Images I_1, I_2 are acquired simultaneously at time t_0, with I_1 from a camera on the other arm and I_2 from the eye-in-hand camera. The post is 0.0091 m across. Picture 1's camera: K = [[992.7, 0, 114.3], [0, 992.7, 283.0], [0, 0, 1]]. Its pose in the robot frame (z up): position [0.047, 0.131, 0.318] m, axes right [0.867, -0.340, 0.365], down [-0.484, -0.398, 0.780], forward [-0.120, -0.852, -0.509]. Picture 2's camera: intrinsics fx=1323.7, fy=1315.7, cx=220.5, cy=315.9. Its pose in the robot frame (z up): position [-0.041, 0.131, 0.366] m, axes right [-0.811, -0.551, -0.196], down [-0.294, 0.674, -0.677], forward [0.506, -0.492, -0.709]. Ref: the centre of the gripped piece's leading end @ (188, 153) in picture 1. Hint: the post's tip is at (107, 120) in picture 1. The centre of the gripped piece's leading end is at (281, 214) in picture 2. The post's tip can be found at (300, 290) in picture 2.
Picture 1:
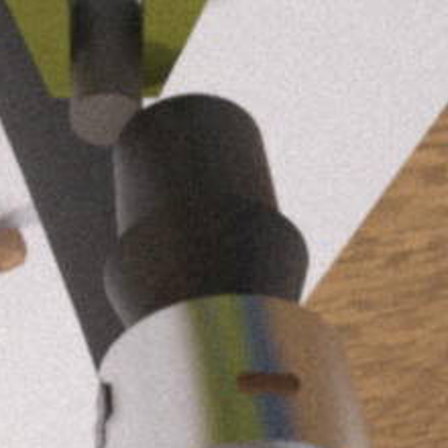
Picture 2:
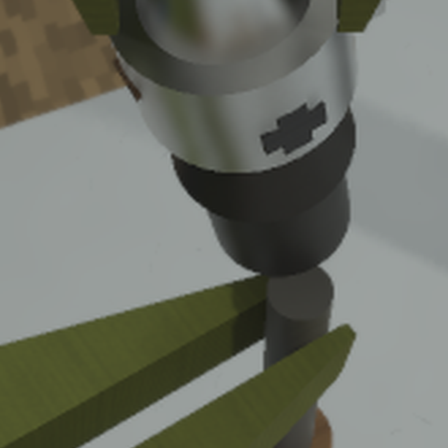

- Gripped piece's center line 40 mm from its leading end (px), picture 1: (227, 411)
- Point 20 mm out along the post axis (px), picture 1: (108, 250)
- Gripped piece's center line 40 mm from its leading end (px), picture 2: (240, 54)
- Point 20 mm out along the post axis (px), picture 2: (307, 215)
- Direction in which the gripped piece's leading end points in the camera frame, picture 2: [0.15, 0.37, 0.92]
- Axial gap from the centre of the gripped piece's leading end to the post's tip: 1.6 mm
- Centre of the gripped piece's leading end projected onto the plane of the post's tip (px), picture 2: (281, 220)
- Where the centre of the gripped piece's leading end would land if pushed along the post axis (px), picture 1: (187, 144)

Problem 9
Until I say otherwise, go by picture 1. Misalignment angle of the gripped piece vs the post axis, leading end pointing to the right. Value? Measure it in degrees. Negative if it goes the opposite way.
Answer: -2.3

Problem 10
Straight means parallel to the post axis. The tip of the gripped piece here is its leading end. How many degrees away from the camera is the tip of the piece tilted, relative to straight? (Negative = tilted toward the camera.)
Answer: 8.9°

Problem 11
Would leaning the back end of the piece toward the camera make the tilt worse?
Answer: Yes

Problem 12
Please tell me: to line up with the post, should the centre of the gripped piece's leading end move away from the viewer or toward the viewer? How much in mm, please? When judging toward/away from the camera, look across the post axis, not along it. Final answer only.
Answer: Toward, 5.1 mm

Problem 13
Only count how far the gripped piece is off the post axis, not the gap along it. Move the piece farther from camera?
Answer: No

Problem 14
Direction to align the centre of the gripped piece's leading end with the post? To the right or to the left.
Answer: Left

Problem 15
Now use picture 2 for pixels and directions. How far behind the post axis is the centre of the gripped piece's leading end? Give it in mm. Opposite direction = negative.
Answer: 10.6

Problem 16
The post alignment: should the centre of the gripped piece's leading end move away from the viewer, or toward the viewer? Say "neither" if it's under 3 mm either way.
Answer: Toward
